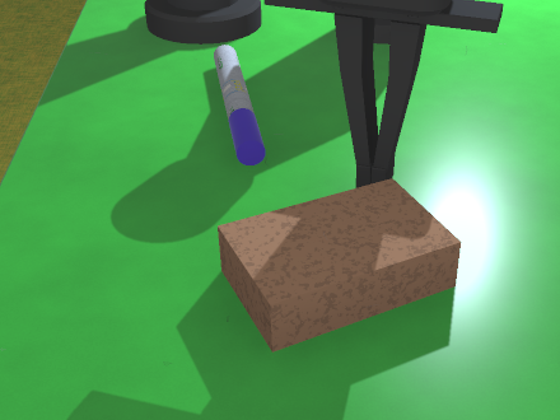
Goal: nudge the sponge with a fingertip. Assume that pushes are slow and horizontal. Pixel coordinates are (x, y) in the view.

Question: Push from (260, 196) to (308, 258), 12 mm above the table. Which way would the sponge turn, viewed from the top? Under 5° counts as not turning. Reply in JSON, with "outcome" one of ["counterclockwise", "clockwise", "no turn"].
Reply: {"outcome": "counterclockwise"}
